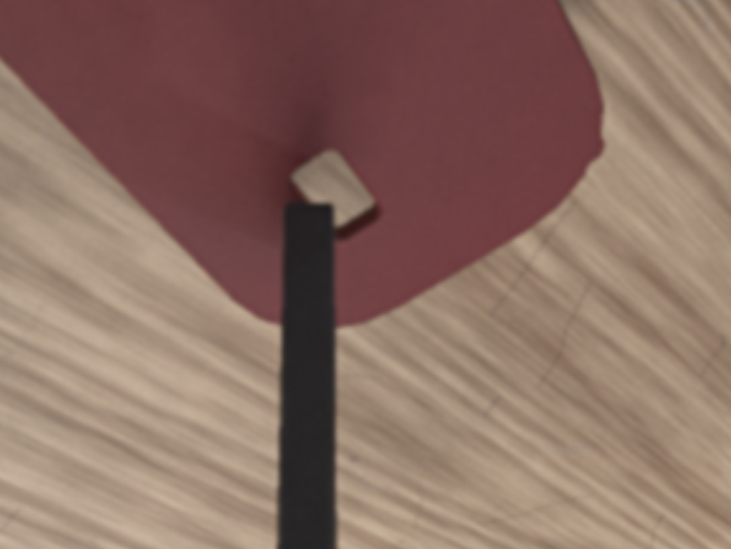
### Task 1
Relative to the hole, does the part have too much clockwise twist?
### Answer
Yes.
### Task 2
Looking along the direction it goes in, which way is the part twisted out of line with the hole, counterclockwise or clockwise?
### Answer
It's twisted 31° clockwise out of line.
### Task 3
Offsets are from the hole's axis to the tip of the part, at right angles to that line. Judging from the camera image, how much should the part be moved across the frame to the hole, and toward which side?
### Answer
5.2 mm toward the right
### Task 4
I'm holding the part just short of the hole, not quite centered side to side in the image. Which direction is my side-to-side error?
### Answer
Leftward.
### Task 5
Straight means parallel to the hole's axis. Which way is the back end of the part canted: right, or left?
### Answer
It's canted left.
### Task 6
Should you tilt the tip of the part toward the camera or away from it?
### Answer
away
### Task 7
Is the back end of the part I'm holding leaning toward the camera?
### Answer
No.
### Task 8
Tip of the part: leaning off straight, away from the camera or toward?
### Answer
Toward
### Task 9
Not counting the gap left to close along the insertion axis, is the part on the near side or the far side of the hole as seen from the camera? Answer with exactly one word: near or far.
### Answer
far
